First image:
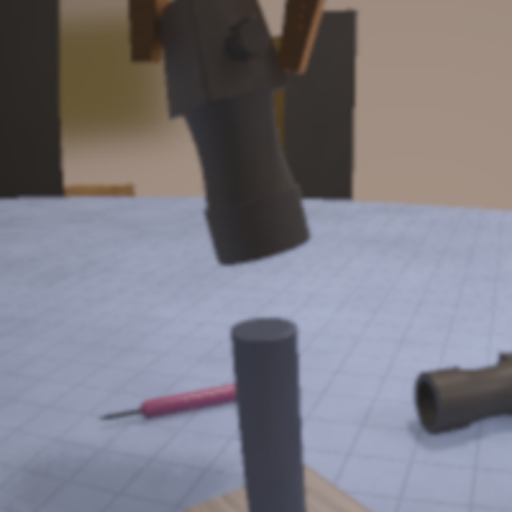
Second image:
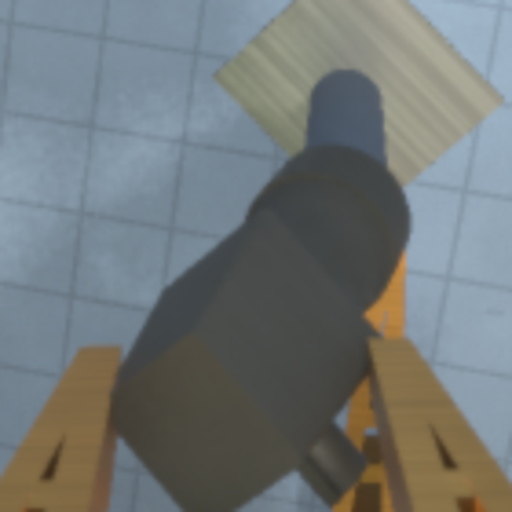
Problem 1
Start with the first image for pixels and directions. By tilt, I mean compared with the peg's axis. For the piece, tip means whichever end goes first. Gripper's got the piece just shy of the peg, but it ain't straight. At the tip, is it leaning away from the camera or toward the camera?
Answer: Toward
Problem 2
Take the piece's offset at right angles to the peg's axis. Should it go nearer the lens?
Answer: Yes
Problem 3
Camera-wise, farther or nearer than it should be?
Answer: Farther
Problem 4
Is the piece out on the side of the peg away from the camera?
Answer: Yes
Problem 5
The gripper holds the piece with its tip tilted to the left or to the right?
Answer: The tip is tilted to the right.
